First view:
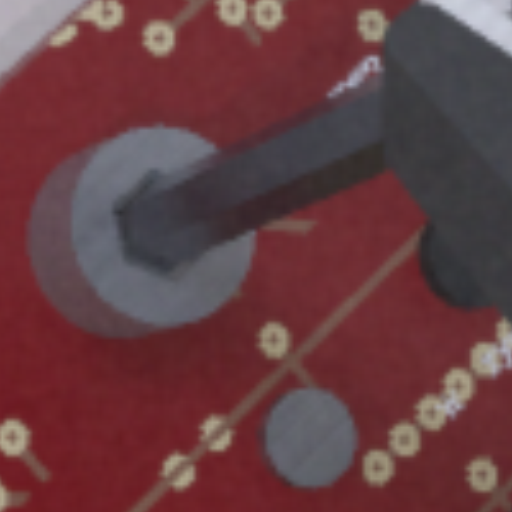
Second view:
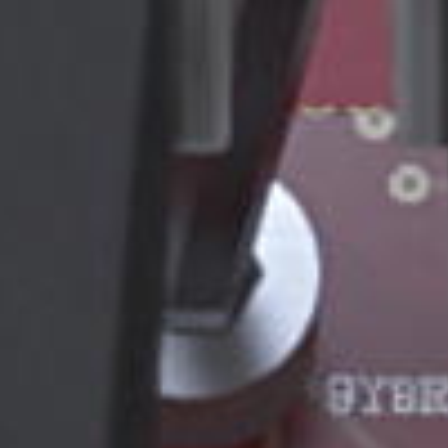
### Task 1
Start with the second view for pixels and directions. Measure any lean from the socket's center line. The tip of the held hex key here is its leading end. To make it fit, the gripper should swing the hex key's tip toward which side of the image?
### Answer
Right

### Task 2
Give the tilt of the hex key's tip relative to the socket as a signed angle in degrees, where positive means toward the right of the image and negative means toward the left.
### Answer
-7.2°

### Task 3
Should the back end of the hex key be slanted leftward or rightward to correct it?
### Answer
It should be slanted leftward.
